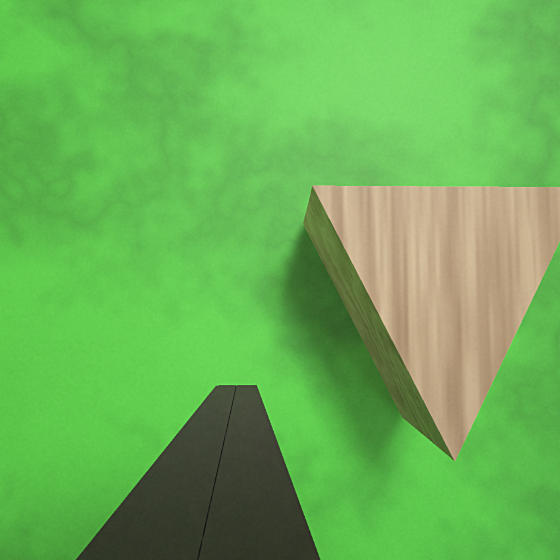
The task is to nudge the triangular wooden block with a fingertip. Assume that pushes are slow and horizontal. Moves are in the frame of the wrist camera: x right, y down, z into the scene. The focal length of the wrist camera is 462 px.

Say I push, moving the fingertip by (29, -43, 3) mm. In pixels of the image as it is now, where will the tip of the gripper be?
(358, 211)

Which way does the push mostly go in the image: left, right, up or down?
up

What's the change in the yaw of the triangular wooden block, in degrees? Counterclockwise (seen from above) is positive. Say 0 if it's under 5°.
-21
